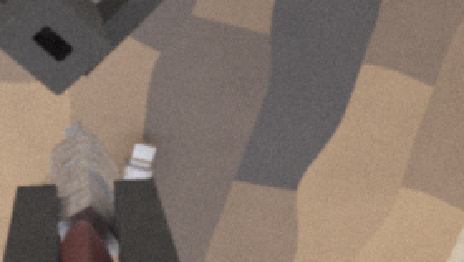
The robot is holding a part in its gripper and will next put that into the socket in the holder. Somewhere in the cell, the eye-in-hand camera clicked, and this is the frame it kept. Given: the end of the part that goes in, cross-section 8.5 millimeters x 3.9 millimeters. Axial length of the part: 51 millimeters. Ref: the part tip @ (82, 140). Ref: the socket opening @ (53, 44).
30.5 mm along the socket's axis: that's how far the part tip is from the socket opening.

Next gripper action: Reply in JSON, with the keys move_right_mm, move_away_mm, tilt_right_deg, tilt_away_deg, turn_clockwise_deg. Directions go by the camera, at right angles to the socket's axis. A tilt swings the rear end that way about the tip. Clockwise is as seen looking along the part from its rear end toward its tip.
{"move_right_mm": -1.1, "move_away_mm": -6.3, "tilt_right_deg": 5, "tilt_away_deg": 10, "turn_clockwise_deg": -12}
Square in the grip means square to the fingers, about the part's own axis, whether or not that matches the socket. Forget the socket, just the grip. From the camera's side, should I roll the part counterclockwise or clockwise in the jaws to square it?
clockwise
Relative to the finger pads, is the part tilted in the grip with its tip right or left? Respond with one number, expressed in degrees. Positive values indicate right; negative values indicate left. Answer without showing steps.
0
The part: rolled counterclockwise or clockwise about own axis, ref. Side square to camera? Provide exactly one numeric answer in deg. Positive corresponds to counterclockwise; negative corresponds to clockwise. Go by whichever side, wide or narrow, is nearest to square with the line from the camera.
29
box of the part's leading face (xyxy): [64, 120, 101, 160]
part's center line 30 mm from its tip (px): (87, 226)
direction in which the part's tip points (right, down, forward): [-0.04, -0.33, 0.94]
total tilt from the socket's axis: 11°
